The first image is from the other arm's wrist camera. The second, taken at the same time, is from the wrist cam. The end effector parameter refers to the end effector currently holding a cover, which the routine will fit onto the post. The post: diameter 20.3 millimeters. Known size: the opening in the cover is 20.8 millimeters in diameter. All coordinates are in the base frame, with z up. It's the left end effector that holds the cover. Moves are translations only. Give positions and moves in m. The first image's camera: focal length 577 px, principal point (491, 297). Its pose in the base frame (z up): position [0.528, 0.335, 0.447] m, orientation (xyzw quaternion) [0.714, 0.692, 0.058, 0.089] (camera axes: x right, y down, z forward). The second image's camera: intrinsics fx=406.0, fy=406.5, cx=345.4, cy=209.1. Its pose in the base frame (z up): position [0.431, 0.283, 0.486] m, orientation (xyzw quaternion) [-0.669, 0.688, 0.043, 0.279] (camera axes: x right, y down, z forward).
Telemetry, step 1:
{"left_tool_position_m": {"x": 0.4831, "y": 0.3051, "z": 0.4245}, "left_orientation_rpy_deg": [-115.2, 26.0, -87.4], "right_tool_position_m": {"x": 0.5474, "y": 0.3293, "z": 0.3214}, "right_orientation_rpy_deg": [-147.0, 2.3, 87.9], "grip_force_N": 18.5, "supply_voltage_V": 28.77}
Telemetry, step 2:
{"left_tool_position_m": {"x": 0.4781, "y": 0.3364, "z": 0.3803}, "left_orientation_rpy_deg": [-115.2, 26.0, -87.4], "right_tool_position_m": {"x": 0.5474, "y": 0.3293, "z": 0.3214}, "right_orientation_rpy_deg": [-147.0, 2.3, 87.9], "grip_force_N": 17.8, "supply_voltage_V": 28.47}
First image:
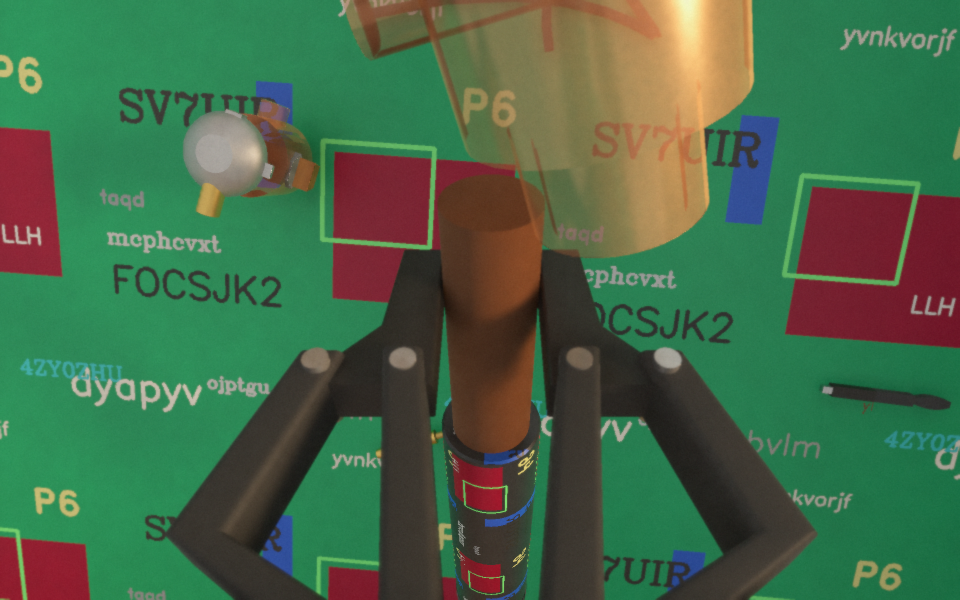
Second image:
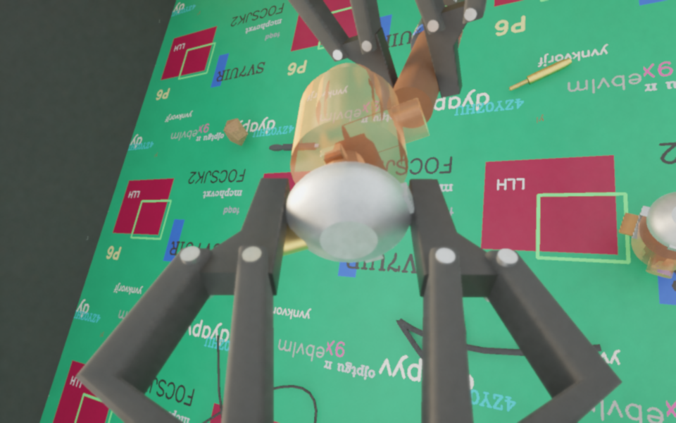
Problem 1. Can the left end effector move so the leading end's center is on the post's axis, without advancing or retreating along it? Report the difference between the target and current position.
{"x": -0.0090, "y": -0.0200, "z": -0.0141}
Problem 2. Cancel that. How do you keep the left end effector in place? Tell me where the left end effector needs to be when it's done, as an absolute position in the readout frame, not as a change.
{"x": 0.4781, "y": 0.3364, "z": 0.3803}
